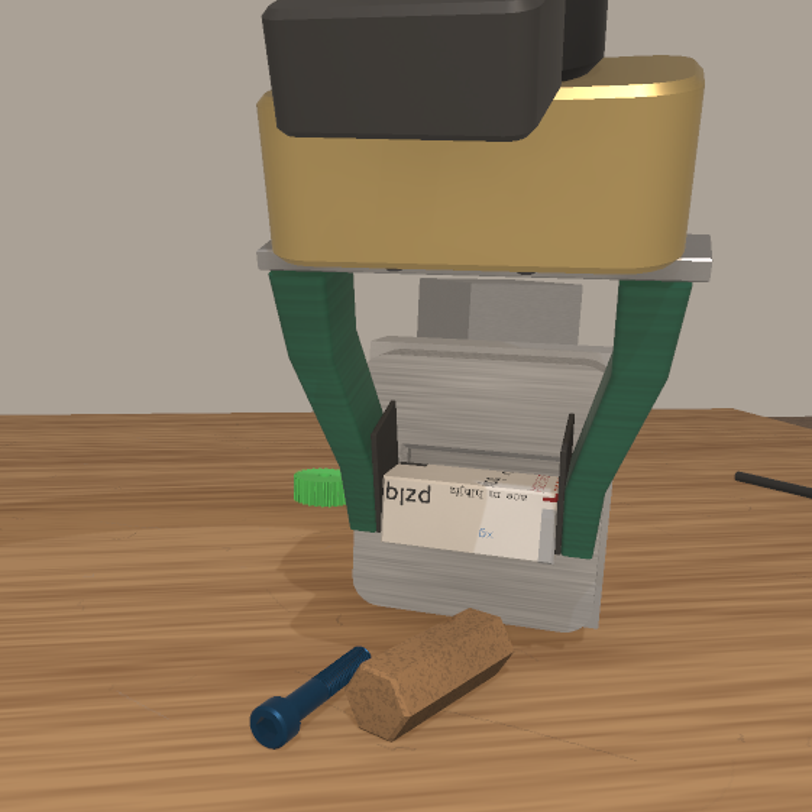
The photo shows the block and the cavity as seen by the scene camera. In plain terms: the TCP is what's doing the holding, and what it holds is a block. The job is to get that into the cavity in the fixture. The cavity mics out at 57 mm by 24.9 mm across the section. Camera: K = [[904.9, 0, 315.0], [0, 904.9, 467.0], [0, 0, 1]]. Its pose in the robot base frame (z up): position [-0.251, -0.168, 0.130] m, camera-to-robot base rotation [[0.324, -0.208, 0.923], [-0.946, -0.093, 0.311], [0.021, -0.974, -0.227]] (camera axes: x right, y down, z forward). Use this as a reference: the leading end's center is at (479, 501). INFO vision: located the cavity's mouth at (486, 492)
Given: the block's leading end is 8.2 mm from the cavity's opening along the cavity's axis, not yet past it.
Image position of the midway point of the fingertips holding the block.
(472, 523)
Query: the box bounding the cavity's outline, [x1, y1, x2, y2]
[403, 449, 575, 536]
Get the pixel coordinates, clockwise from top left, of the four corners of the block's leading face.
(403, 463), (563, 479), (558, 540), (401, 522)
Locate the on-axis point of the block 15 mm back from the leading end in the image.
(471, 512)
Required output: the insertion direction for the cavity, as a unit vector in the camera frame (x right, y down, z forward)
[0.32, -0.21, 0.92]
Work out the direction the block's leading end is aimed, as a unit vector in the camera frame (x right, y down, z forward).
[0.34, -0.20, 0.92]
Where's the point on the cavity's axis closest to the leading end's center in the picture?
(482, 497)
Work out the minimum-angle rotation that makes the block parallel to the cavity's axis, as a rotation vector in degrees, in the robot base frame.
[0, 0, 1]
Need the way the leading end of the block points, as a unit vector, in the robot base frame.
[1.00, -0.01, -0.01]
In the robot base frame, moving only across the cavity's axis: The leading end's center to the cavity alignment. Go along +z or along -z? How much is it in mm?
+z, 1.3 mm
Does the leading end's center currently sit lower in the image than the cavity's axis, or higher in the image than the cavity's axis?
lower
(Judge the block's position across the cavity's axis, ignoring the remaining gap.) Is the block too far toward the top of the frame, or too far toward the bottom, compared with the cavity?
Too far toward the bottom
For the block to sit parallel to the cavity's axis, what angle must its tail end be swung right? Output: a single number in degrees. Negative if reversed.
1
